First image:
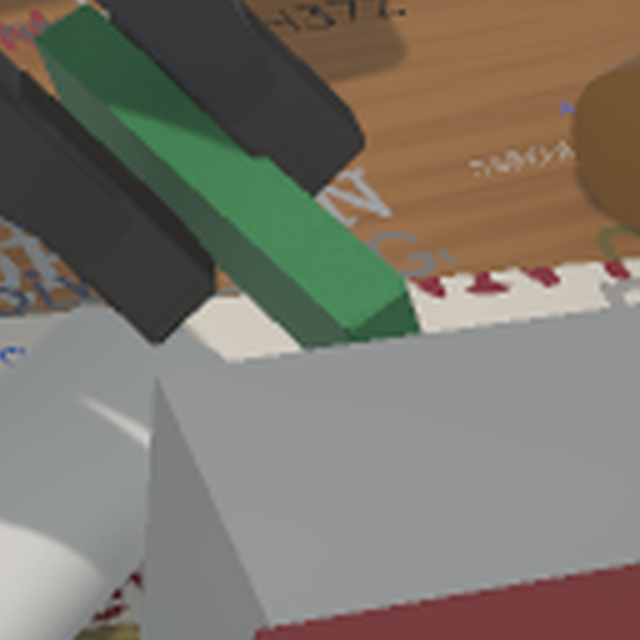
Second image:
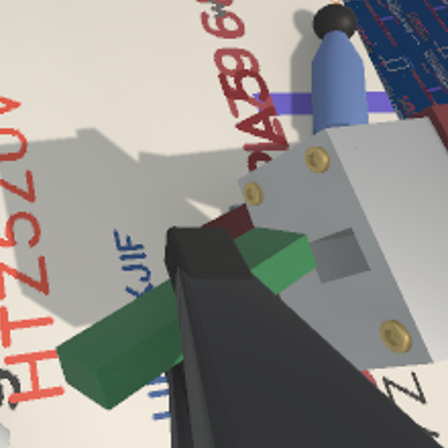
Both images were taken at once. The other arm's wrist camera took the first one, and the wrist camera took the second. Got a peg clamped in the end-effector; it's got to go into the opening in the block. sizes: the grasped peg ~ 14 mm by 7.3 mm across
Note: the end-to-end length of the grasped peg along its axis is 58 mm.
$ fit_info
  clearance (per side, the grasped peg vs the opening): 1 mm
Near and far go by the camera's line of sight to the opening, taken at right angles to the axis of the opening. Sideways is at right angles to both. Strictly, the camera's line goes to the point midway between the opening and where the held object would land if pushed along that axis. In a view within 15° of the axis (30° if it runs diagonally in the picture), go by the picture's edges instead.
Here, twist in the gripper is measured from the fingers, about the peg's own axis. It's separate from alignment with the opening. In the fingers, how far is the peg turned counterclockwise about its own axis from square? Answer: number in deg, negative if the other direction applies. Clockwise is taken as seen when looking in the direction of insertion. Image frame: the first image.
22.4

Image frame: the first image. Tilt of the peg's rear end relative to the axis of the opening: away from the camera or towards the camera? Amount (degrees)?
towards, 9.1°

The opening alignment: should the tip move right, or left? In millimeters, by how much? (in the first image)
left, 4.2 mm

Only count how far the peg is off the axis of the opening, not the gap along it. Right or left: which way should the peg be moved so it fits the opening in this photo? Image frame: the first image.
left

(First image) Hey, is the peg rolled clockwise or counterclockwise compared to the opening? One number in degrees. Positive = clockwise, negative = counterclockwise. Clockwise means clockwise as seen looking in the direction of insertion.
22.8
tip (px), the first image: [394, 354]
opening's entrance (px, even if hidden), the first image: [401, 457]
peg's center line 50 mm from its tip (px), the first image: [113, 96]
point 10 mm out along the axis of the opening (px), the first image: [361, 387]
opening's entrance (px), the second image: [336, 256]
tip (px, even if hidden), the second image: [286, 244]
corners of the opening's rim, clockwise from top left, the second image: [305, 244], [351, 227], [370, 270], [321, 283]
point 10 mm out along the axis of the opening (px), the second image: [300, 263]
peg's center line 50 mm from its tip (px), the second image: [112, 357]
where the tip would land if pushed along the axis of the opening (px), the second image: [331, 236]
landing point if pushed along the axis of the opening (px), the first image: [446, 440]

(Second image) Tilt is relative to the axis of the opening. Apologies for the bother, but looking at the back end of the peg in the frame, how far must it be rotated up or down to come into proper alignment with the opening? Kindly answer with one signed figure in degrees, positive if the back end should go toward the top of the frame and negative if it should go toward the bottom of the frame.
+16.0°

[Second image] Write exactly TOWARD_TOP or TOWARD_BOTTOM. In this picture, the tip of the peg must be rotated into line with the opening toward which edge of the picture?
TOWARD_BOTTOM
